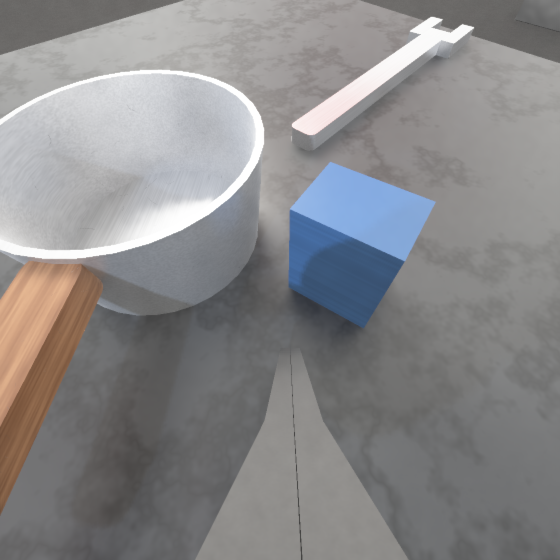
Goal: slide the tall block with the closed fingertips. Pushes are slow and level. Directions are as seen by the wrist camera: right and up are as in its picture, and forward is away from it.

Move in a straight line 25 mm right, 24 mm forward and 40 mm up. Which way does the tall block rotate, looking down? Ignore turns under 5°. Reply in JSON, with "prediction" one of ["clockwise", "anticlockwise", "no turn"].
{"prediction": "clockwise"}
